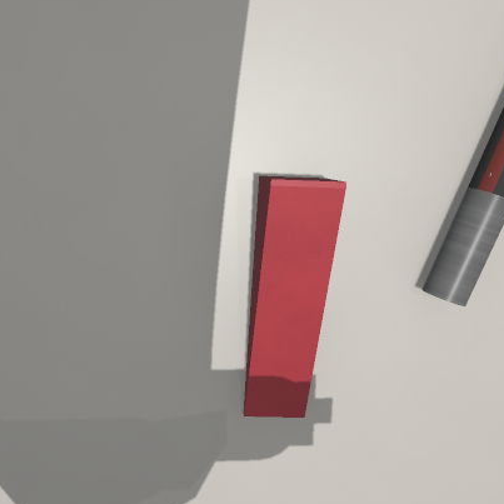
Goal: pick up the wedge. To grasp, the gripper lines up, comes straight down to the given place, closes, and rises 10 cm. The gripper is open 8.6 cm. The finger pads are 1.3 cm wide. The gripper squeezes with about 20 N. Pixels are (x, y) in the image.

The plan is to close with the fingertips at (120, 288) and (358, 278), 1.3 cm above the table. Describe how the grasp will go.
It's held firmly, and lifts cleanly.
